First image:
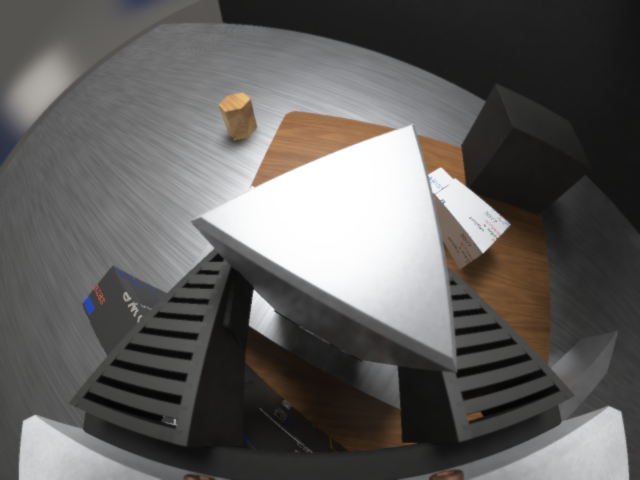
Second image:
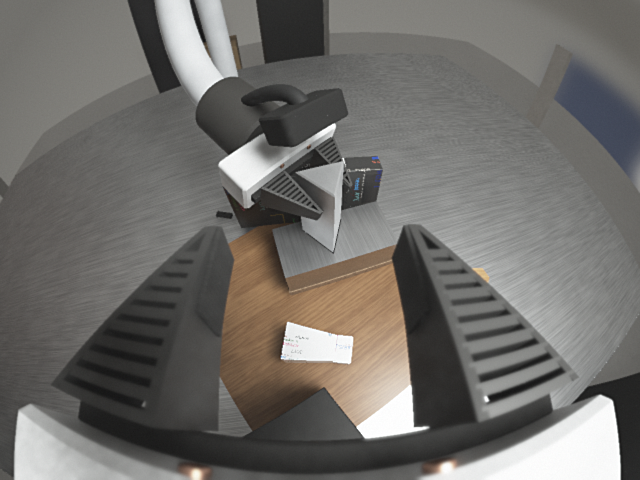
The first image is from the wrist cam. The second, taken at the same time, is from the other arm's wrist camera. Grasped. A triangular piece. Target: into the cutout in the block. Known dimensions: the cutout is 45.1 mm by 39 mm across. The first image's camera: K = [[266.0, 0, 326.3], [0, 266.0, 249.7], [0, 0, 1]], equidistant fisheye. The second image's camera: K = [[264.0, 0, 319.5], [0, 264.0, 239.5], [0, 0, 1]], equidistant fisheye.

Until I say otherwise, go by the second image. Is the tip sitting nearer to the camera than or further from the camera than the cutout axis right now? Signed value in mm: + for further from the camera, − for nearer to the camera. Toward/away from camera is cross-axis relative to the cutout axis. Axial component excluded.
-0.1
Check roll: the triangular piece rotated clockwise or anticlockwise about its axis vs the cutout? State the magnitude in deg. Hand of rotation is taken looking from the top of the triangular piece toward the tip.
0°
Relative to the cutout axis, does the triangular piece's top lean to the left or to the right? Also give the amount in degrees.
0°
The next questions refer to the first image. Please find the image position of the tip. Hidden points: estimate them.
(332, 312)
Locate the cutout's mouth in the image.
(331, 311)
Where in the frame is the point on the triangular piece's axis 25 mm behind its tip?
(335, 301)
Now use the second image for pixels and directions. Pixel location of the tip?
(325, 233)
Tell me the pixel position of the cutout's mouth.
(325, 233)
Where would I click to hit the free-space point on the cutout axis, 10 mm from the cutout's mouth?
(325, 228)
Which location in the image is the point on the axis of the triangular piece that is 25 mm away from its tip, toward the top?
(325, 219)
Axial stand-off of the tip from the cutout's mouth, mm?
0.2 mm
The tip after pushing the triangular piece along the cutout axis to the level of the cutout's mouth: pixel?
(325, 233)
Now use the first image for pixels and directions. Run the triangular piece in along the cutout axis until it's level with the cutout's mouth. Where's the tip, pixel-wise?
(332, 312)
